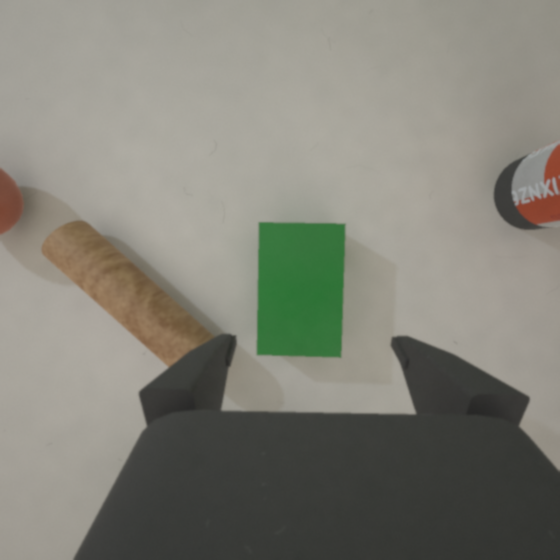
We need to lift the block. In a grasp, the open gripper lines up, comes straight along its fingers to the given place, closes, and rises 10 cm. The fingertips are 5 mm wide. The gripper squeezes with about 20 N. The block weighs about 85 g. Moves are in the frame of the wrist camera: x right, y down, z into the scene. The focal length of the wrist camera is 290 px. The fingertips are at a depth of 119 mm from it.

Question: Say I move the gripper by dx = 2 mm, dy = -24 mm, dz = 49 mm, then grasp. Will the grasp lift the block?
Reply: Yes.
